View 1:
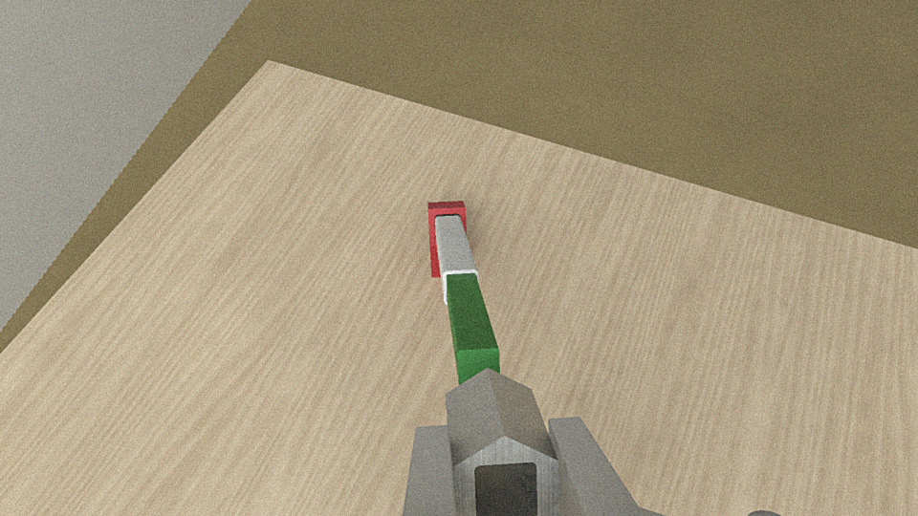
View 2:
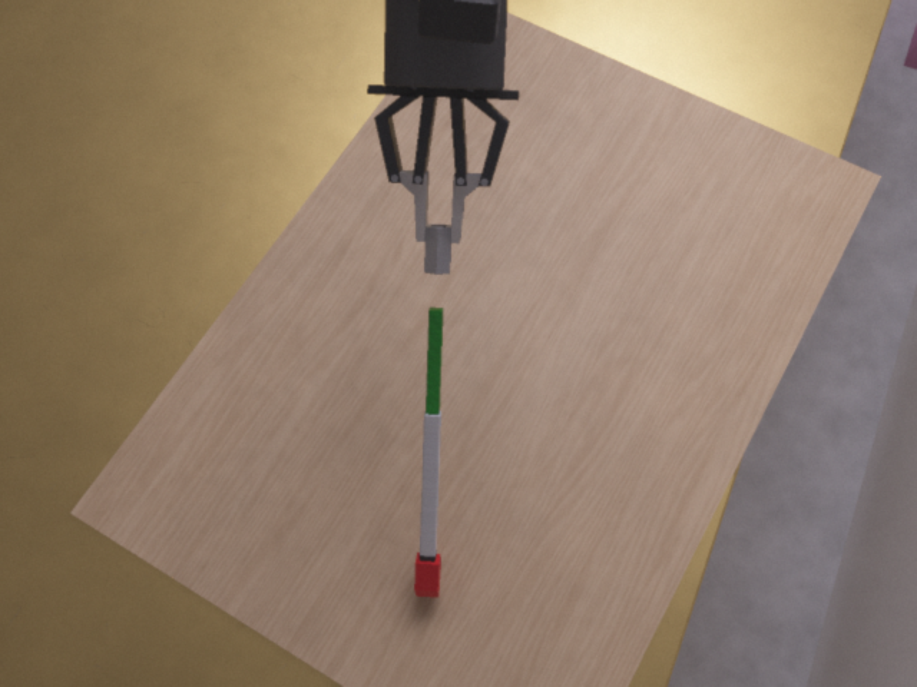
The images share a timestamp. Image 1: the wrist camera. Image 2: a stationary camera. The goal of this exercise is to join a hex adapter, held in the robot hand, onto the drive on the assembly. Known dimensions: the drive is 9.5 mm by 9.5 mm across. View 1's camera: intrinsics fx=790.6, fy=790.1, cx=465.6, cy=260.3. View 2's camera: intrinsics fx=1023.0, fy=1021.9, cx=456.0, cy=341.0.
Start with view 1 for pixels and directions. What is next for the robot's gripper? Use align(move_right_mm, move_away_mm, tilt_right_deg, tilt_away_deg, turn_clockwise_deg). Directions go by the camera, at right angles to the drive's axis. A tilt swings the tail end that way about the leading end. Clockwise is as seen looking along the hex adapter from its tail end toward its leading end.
align(0.0, 0.0, 0, 0, 0)

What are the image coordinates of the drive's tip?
[479, 369]

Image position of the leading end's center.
[489, 413]

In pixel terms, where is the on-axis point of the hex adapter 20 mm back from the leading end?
[499, 461]

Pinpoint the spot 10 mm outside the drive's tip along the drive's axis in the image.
[482, 385]

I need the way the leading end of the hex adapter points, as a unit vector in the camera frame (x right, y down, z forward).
[-0.06, -0.22, 0.97]

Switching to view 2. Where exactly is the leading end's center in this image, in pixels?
[437, 272]

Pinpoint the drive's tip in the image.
[436, 309]

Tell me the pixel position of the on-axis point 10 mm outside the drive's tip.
[436, 294]

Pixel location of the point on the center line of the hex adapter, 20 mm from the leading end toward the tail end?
[438, 241]

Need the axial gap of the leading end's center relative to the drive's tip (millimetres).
25

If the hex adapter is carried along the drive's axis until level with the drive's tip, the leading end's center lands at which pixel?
[436, 309]

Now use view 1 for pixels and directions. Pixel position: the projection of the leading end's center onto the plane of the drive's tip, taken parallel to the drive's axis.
[479, 369]
